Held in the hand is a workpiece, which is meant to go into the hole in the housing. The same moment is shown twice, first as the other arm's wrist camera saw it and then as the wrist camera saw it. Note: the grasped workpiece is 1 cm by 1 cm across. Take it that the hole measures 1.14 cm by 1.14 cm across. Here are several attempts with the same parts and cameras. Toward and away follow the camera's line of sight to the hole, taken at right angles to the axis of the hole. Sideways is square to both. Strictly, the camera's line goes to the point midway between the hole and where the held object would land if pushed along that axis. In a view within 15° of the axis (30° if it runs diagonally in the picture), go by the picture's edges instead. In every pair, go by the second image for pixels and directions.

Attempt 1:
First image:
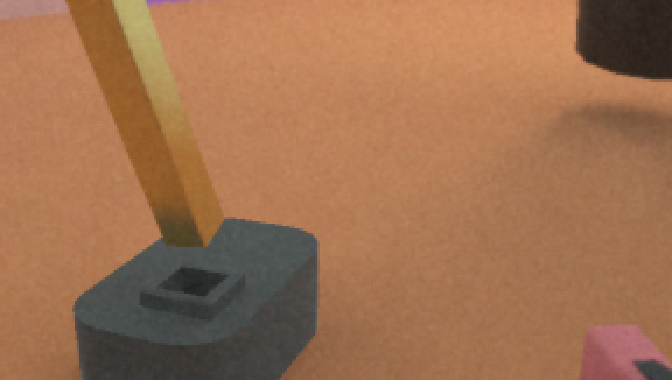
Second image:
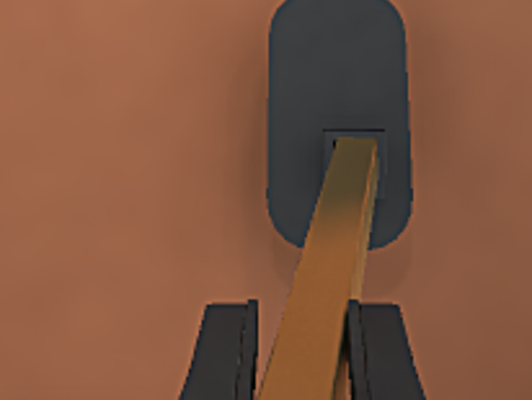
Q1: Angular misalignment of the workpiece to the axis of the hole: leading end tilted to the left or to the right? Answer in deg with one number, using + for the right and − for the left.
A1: 8.7
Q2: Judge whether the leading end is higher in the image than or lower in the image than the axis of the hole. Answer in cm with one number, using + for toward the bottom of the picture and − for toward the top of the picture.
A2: -0.19
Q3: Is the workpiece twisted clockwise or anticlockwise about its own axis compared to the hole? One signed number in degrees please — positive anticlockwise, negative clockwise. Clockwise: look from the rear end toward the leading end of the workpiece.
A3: 0.0
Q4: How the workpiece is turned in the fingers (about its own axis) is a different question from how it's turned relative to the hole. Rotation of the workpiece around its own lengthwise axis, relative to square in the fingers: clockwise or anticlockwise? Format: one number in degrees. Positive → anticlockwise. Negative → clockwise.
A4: 1.4
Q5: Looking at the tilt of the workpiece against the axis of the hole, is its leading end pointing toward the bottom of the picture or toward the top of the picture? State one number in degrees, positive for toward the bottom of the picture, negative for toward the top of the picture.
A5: -17.5
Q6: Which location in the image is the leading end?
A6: (357, 158)

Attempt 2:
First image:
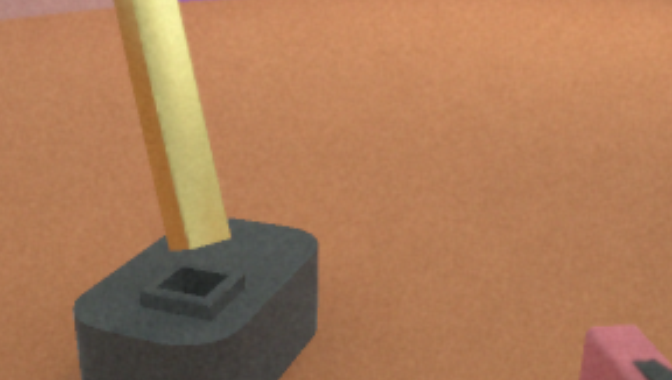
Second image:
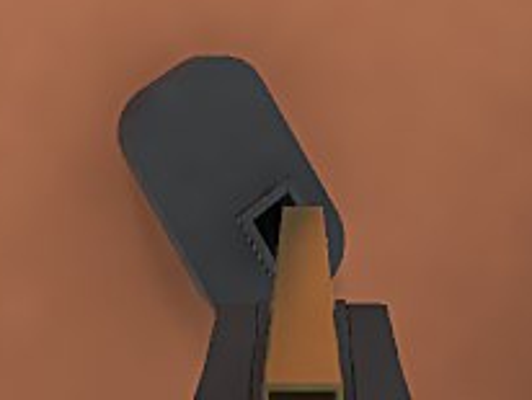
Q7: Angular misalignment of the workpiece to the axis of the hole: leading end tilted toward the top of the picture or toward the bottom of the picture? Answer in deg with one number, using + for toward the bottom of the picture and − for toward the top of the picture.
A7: -10.8
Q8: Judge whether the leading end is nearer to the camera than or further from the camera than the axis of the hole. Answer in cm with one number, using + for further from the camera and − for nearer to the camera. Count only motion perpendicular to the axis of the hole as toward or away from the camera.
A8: 0.15
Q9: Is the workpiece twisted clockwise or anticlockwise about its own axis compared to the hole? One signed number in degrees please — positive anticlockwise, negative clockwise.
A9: -32.5
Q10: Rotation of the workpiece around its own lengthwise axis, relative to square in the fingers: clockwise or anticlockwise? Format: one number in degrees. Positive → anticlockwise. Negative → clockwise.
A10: 0.0
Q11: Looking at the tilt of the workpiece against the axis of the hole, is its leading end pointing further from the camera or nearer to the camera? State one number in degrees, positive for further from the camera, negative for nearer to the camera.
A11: 17.7
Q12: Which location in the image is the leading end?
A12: (302, 228)
